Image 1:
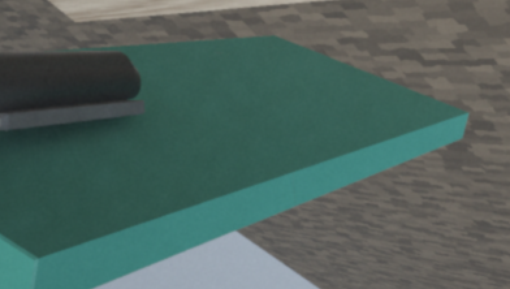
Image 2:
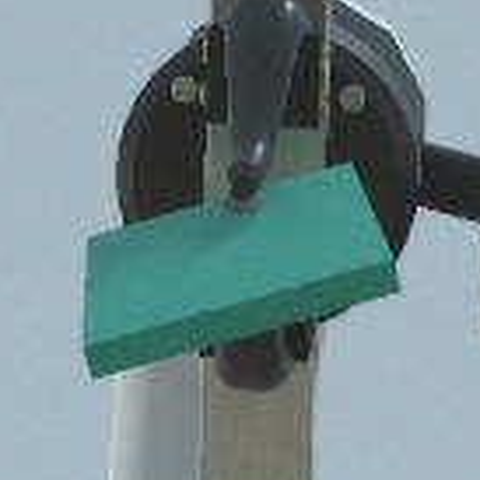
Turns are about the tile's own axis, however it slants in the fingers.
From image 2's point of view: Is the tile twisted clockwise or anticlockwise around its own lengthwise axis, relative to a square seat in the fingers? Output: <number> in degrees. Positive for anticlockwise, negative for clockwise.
18.0
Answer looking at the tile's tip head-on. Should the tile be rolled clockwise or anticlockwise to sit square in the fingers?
Clockwise
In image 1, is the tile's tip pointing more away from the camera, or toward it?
Away
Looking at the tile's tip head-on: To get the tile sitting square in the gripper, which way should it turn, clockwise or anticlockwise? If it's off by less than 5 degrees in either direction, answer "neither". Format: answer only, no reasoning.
Clockwise
